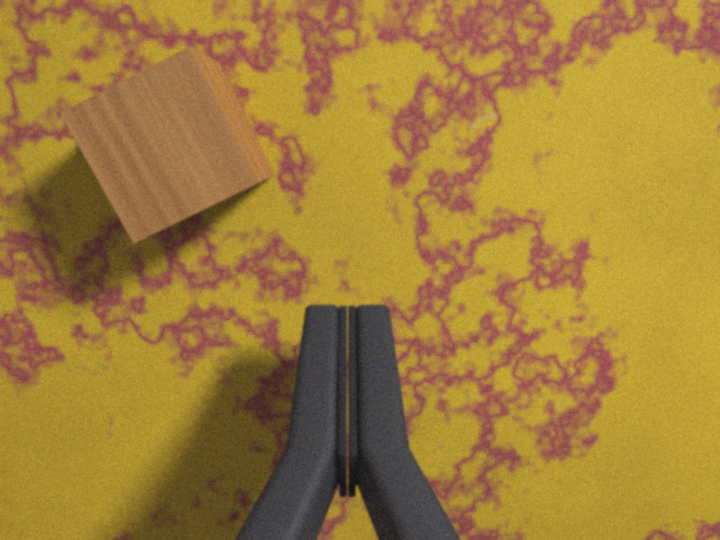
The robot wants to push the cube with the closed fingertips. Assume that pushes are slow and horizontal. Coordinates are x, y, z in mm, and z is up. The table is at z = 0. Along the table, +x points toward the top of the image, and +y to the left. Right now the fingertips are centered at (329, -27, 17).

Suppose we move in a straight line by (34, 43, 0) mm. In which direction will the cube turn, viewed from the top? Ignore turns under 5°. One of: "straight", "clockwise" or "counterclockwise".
clockwise

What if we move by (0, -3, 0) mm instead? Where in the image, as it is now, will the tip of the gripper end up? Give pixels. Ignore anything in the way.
(362, 330)

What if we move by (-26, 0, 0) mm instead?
(348, 450)

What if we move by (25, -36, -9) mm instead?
(522, 200)

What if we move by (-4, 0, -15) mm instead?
(347, 327)

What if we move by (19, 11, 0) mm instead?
(289, 237)
